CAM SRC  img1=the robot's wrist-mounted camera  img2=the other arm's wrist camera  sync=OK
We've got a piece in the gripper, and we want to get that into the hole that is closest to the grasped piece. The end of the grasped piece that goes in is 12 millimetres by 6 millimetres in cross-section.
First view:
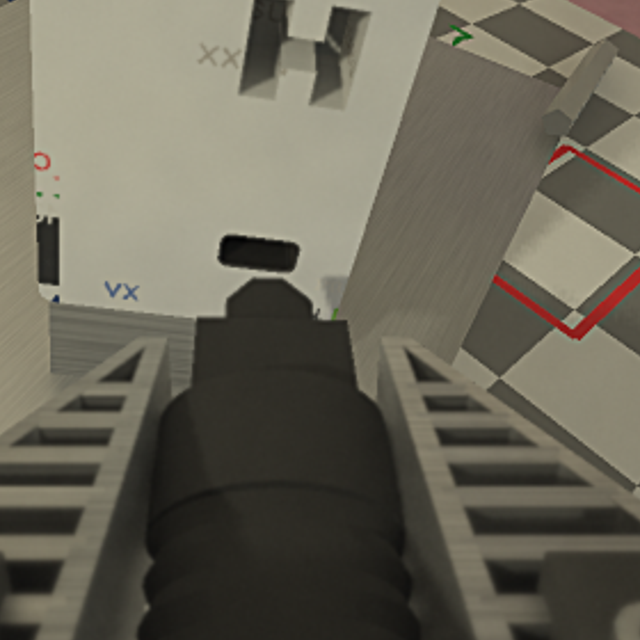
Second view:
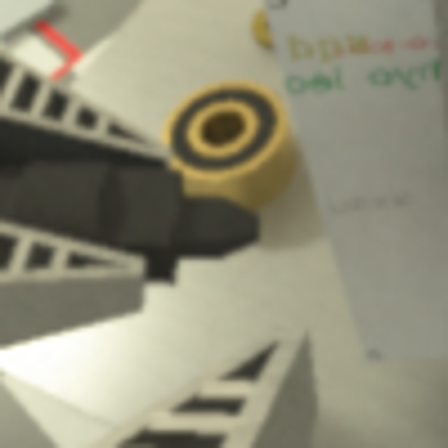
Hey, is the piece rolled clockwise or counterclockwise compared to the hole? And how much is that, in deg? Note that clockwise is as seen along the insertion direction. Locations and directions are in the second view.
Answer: 7 deg counterclockwise

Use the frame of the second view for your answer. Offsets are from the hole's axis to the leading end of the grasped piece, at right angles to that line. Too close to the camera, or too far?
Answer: Too close.

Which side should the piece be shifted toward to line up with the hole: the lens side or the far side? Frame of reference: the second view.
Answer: the far side

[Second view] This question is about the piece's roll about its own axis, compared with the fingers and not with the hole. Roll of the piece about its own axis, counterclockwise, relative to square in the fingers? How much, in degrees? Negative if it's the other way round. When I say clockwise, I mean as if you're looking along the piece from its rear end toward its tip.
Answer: -3

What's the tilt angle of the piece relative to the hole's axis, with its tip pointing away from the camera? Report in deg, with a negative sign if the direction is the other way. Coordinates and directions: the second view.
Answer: 8

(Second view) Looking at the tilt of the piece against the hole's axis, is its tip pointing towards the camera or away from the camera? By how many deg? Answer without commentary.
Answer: 8 deg away
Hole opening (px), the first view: (258, 254)
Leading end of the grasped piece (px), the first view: (267, 284)
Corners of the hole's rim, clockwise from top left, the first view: (224, 235), (298, 244), (291, 272), (219, 263)
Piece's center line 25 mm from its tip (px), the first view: (271, 403)
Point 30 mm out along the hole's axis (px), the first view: (255, 399)
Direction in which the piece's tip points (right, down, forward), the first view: [-0.03, -0.54, 0.84]
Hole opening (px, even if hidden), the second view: (354, 250)
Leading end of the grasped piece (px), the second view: (259, 228)
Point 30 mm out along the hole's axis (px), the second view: (203, 262)
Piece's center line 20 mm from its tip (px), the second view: (154, 225)
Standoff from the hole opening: 16.4 mm
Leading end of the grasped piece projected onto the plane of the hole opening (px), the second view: (346, 221)
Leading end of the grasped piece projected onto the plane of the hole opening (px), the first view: (268, 211)

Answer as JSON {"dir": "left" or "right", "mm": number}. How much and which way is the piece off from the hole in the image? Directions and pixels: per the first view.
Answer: {"dir": "right", "mm": 1.5}

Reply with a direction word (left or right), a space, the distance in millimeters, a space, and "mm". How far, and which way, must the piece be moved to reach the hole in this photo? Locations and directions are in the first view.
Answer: left 1.5 mm
